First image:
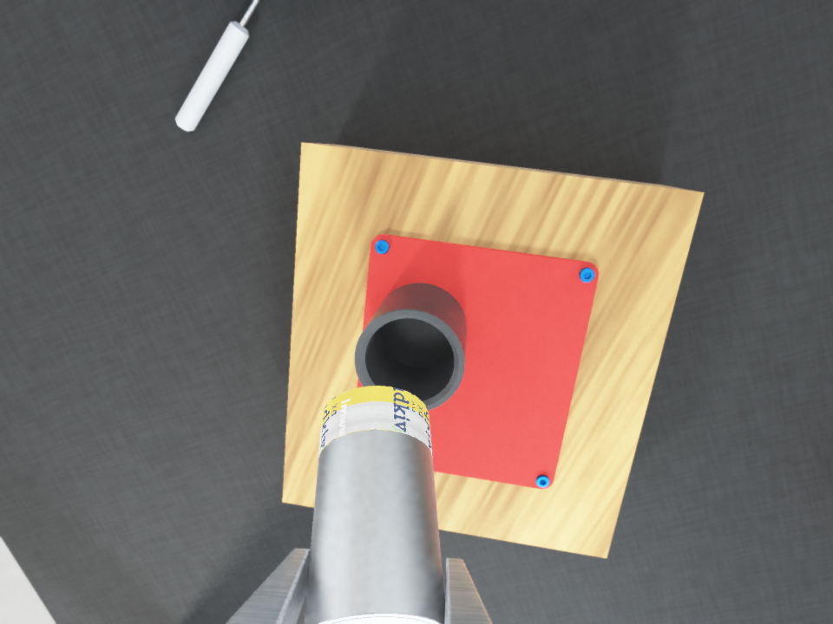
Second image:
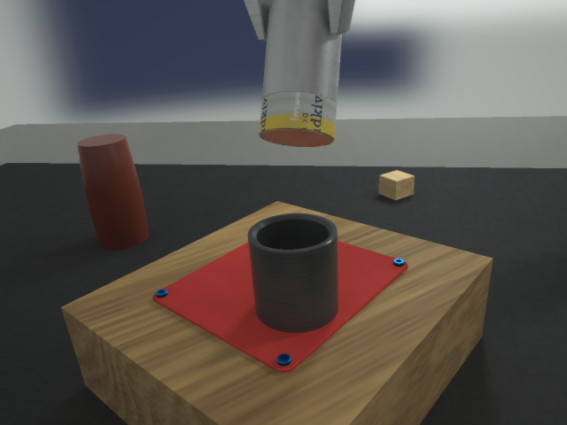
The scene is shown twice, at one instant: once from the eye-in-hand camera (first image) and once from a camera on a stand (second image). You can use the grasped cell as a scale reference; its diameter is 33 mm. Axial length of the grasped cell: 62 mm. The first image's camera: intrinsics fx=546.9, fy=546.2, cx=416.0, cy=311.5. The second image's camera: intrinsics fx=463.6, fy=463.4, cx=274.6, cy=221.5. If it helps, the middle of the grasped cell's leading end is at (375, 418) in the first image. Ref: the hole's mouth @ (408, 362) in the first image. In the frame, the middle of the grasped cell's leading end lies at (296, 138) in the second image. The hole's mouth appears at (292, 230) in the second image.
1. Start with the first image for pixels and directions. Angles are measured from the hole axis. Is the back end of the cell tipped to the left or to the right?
right
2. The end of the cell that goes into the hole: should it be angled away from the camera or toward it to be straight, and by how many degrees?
Away from the camera, 24°
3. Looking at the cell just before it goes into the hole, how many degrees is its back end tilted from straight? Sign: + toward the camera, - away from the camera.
-24°
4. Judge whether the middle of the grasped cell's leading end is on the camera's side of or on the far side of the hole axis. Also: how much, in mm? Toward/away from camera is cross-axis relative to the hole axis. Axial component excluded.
2 mm to the far side
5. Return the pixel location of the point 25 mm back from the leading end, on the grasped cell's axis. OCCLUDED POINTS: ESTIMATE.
(375, 493)
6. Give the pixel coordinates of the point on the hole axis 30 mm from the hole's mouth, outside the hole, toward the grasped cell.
(397, 395)
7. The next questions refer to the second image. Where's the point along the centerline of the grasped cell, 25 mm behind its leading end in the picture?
(300, 82)
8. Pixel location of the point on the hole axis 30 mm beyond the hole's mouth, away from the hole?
(288, 171)
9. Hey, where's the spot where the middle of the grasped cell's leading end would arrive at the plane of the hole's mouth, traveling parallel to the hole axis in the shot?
(301, 232)
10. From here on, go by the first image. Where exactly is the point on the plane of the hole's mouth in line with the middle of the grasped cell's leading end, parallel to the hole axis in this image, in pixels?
(396, 364)
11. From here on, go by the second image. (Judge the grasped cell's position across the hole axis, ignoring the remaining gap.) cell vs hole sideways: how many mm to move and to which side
4 mm, left
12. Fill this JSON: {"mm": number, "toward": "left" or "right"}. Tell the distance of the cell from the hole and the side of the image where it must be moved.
{"mm": 4, "toward": "left"}
